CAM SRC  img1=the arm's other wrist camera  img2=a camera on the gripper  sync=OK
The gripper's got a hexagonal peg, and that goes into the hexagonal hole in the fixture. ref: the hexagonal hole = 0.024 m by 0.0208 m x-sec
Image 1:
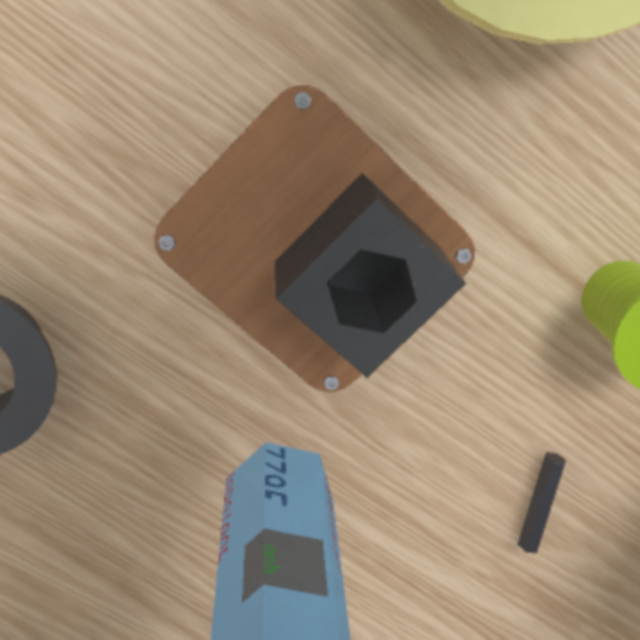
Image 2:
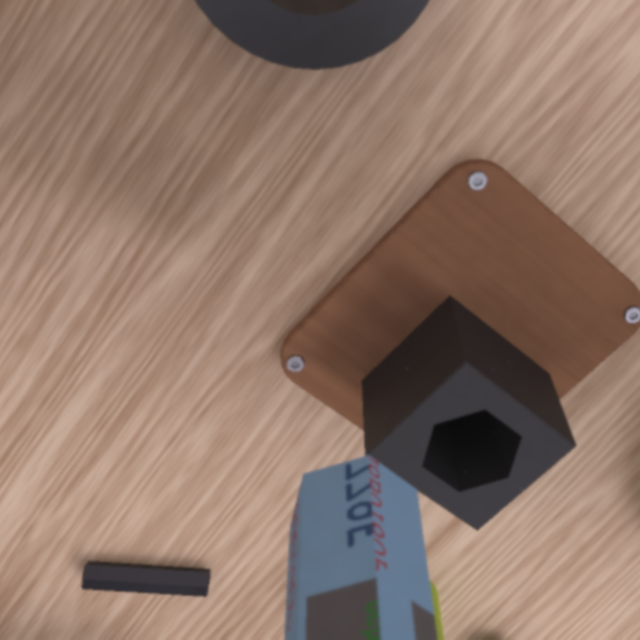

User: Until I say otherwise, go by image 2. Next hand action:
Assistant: Move the hexagonal peg 24.4 mm right and 26.5 mm away from the camera. Then push it straight in.

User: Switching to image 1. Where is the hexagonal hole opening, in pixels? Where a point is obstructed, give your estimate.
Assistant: [372, 292]

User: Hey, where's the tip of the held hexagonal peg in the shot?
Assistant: [280, 489]

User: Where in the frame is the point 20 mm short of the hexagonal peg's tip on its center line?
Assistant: [281, 555]

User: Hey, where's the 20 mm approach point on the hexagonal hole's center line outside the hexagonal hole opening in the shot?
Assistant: [384, 324]

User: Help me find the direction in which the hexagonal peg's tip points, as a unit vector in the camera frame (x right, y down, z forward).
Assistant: [-0.06, -0.26, 0.96]

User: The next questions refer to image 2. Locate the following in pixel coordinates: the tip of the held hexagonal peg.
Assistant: [353, 507]

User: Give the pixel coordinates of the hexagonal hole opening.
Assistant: [471, 451]

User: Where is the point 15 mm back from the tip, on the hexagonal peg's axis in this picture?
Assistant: [356, 574]

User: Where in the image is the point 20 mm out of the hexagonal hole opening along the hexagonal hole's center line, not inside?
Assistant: [485, 514]

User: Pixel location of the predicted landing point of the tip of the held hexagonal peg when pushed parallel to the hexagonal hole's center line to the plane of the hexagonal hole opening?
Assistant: [349, 368]

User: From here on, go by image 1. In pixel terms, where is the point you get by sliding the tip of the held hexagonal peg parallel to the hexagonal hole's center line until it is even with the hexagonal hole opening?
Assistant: [276, 389]
